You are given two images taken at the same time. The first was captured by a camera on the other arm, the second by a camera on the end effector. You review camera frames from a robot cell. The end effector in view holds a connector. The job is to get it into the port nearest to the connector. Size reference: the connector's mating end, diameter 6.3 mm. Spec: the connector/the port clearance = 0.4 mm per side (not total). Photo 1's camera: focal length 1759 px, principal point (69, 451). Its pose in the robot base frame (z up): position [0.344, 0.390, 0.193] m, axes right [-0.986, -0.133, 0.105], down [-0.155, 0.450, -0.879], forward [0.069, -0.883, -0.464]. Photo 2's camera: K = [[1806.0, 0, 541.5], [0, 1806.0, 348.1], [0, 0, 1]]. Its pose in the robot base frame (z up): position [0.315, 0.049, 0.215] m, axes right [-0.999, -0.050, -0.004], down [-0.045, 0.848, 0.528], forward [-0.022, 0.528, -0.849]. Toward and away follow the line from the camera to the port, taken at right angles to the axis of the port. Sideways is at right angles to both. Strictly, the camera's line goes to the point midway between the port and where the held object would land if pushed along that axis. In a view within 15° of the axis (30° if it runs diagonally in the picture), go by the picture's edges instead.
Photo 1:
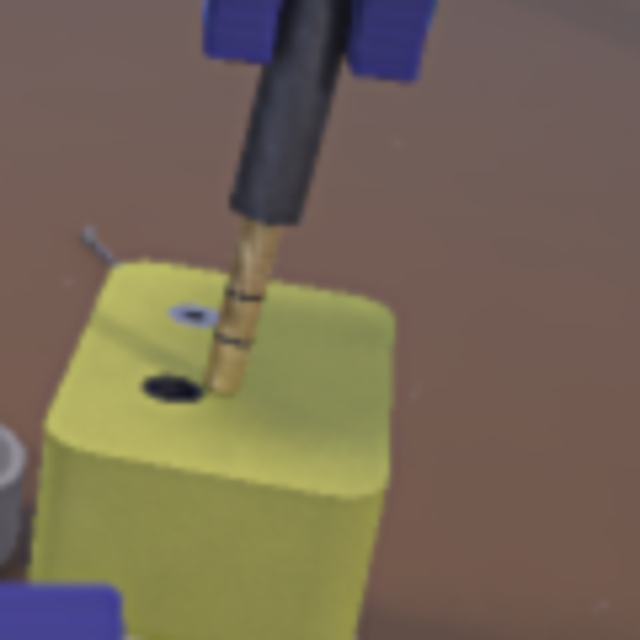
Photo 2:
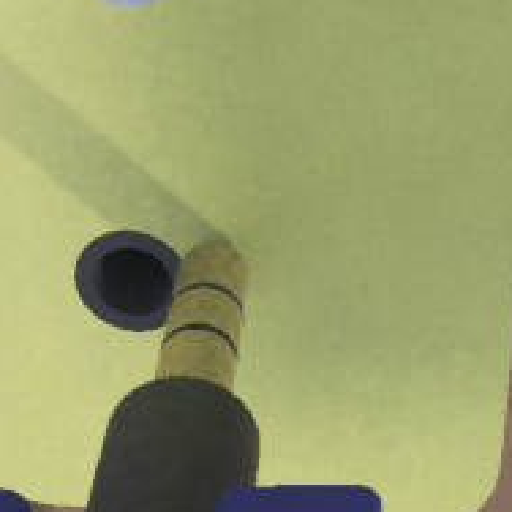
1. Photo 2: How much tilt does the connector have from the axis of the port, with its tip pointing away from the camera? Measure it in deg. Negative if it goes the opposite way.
5

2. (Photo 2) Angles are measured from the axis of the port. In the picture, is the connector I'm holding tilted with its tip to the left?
Yes

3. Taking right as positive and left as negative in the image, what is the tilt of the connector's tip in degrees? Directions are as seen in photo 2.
-3°

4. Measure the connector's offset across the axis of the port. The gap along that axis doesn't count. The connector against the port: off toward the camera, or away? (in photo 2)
toward the camera

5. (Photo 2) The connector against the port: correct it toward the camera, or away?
away

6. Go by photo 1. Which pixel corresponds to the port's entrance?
(172, 389)

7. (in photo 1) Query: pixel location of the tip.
(220, 389)

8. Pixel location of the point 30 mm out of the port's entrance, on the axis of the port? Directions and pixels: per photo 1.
(198, 212)

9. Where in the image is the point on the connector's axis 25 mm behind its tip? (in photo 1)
(257, 243)

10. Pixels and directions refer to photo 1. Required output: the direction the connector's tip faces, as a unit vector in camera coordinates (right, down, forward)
[-0.19, 0.89, 0.41]

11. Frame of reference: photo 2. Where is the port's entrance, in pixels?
(132, 281)

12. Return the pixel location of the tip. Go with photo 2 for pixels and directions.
(214, 269)

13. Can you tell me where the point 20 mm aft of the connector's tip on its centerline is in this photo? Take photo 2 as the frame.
(195, 378)

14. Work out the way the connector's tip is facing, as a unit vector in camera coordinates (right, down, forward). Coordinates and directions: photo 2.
[-0.08, -0.48, 0.88]

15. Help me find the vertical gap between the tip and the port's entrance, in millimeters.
0.4

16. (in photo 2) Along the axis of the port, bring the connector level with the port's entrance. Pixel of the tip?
(215, 267)

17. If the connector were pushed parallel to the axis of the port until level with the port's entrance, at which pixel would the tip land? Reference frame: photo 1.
(220, 391)

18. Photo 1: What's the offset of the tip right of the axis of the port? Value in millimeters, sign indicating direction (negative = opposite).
7.6

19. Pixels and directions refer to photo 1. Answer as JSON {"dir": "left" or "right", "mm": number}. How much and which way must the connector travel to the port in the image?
{"dir": "left", "mm": 7.6}

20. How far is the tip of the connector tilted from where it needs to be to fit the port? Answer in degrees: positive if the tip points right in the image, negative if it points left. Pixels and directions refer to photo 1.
-5°

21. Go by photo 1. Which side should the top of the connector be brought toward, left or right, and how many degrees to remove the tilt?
Left, 5°
